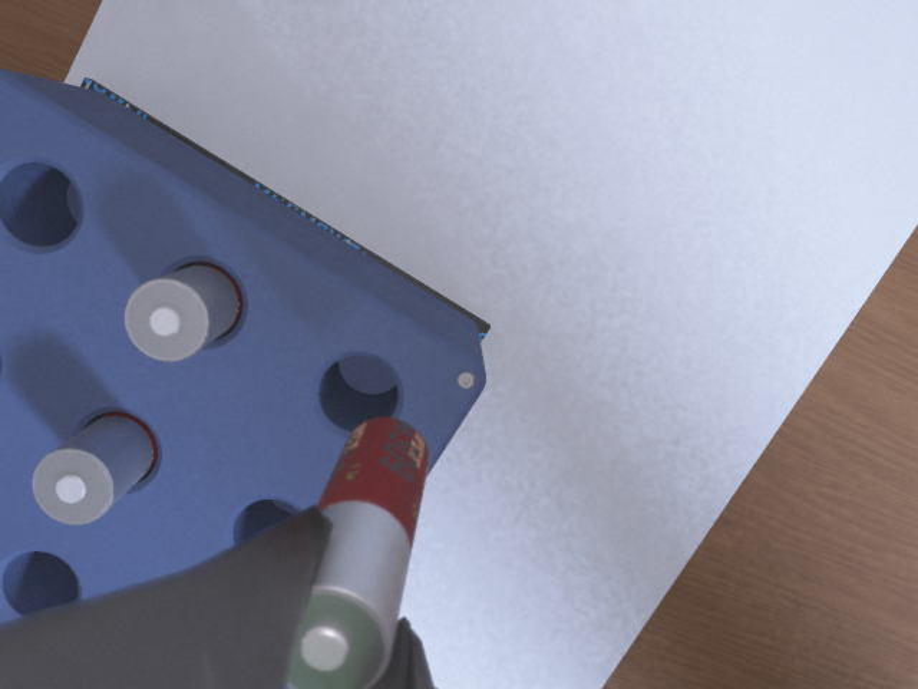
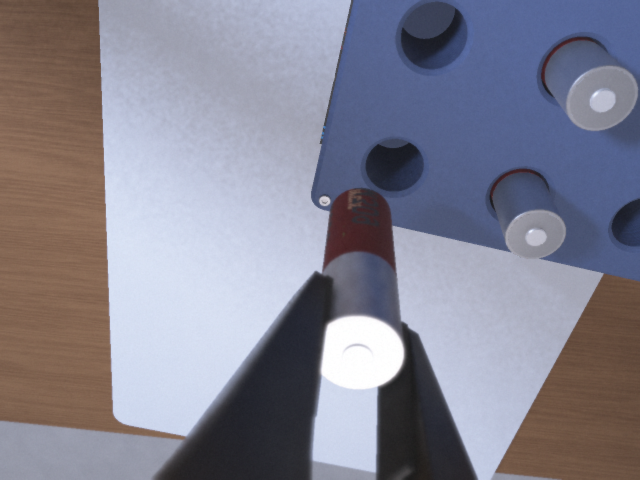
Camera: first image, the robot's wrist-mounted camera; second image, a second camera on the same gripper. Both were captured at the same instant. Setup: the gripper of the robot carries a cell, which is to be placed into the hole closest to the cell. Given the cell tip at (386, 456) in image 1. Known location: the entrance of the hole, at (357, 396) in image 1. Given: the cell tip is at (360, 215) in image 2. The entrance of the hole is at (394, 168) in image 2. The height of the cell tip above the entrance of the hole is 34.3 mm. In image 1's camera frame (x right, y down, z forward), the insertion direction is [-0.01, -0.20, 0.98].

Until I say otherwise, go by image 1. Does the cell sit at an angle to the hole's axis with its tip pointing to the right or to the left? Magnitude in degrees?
2° right
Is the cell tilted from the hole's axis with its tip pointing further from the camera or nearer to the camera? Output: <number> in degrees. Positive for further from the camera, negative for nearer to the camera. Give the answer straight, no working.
-5
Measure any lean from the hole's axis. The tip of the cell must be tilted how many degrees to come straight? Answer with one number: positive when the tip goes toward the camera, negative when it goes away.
-5°
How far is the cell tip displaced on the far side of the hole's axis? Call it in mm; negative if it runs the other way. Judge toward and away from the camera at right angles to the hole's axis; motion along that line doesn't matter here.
+0.8
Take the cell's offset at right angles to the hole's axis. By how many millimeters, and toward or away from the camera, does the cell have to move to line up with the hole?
0.8 mm toward the camera.
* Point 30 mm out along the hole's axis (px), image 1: (342, 432)
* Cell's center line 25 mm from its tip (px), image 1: (368, 511)
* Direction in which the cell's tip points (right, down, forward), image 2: [0.07, -0.46, 0.89]
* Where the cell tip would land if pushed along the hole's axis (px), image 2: (363, 165)
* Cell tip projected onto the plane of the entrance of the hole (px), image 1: (396, 411)
